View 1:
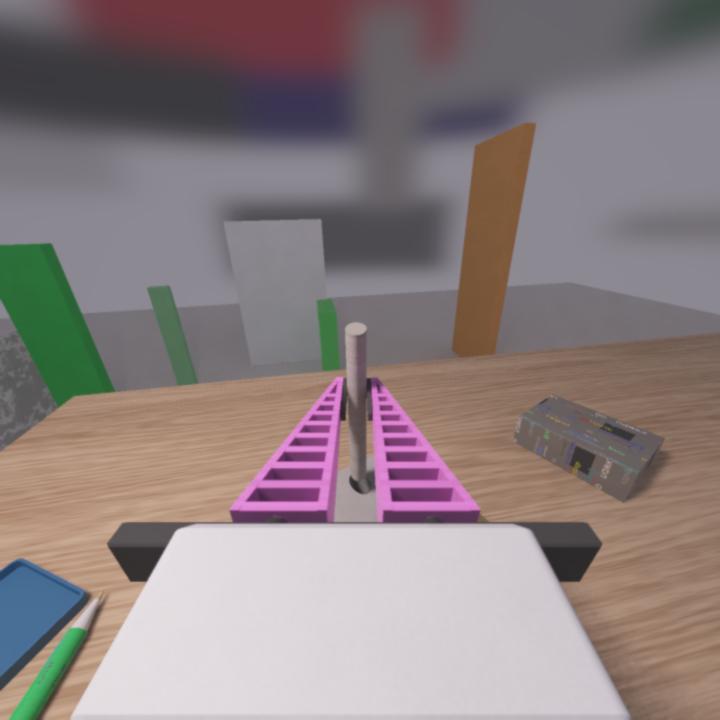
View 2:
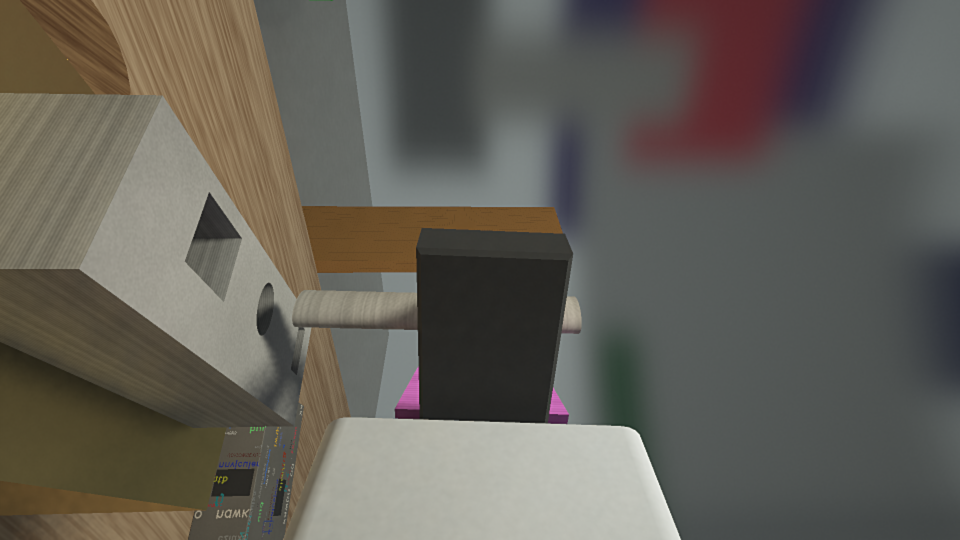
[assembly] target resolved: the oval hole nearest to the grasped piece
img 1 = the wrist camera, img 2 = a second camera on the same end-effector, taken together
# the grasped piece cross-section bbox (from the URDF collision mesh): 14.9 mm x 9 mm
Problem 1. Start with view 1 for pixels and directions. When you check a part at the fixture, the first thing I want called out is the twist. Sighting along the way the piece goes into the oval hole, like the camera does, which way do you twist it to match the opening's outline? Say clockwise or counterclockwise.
counterclockwise
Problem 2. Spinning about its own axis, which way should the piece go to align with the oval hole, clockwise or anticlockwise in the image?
It should go anticlockwise.
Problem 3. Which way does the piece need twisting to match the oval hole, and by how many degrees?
Counterclockwise, 32°
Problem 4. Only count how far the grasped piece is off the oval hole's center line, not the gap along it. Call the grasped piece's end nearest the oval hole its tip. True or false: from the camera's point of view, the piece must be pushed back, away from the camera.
True
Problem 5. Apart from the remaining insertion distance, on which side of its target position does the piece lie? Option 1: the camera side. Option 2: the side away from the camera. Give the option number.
1
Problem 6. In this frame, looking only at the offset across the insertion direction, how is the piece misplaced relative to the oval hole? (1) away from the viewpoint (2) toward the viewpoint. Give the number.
2
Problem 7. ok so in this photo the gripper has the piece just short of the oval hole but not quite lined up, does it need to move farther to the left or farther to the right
farther to the right
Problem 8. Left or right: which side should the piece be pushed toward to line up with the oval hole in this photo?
right
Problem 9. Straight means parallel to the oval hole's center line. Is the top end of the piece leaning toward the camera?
Yes
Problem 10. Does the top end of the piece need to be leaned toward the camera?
No
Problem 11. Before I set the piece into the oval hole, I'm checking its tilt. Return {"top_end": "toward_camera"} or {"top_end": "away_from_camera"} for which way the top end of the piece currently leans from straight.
{"top_end": "toward_camera"}
